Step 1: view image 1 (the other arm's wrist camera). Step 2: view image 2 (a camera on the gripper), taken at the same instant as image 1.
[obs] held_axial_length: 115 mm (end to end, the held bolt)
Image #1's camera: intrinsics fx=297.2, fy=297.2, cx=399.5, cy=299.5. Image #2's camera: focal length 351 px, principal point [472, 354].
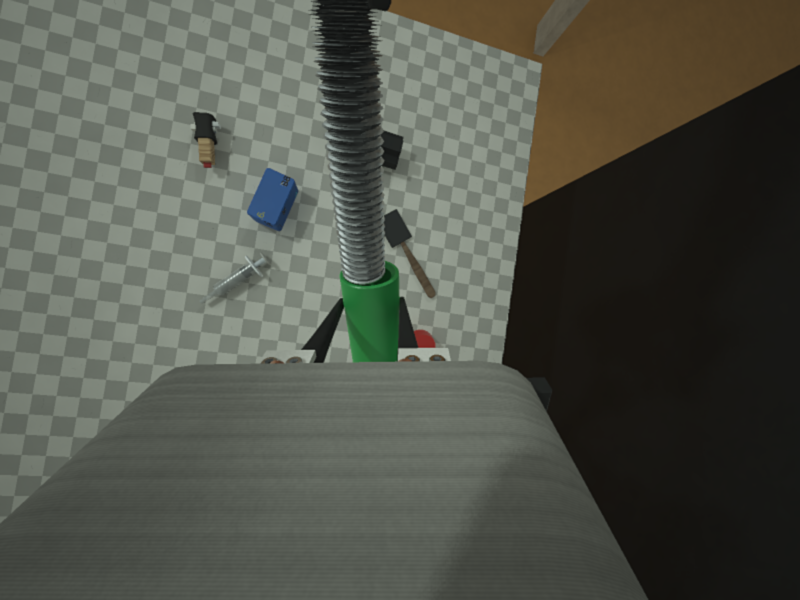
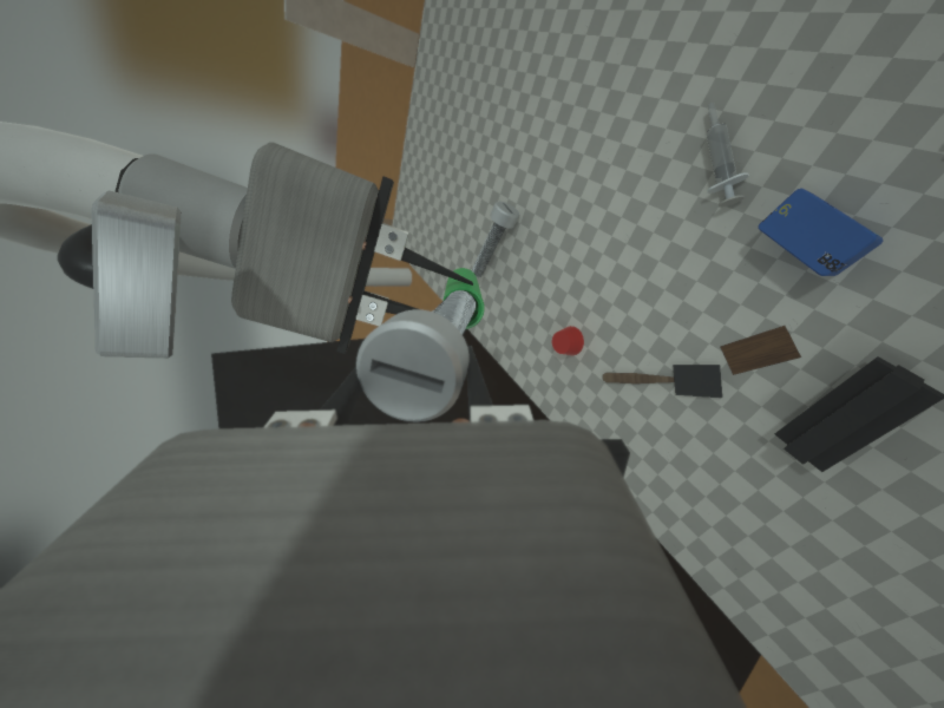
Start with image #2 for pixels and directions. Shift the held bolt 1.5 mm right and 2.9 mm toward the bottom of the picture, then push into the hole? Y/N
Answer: No. Swing the held bolt's back end 9 deg right, pivoting on its tip. Then make that move, and guide it straight in.
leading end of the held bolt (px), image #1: [363, 271]
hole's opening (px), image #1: [369, 272]
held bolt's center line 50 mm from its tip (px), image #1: [355, 157]
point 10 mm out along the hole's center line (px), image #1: [367, 252]
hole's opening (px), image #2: [463, 309]
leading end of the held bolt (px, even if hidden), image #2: [460, 305]
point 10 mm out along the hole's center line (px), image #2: [463, 312]
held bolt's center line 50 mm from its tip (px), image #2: [445, 325]
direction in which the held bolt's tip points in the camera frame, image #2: [0.13, -0.34, 0.93]
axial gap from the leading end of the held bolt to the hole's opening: 1.6 mm
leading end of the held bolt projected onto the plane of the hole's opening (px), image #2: [460, 304]
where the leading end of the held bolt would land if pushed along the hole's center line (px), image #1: [364, 274]
